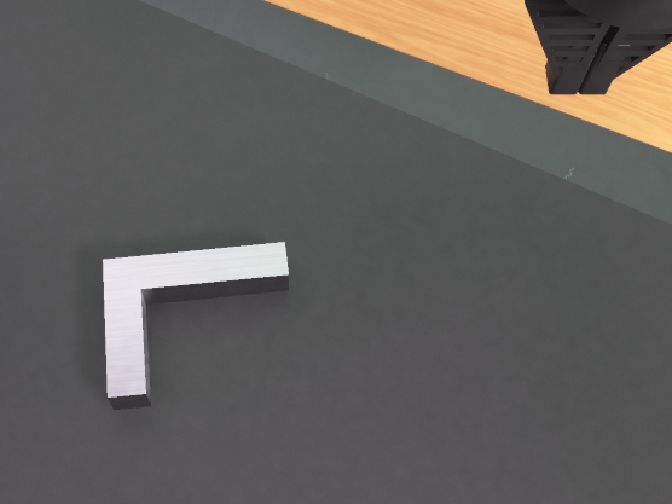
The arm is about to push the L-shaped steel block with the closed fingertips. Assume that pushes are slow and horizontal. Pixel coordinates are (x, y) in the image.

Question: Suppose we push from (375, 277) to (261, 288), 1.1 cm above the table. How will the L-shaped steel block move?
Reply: It slides along with almost no turn.
